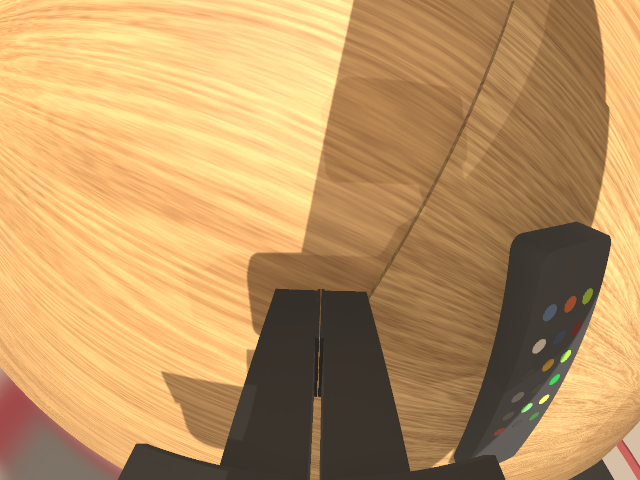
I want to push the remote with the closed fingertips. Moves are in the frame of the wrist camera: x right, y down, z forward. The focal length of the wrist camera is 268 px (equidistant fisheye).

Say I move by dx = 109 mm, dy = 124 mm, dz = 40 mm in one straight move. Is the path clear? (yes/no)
no

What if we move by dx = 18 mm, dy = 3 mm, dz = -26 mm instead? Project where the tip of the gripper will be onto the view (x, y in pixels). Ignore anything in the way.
(401, 359)

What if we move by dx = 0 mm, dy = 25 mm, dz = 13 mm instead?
(320, 369)

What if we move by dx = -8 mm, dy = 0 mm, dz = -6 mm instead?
(293, 324)
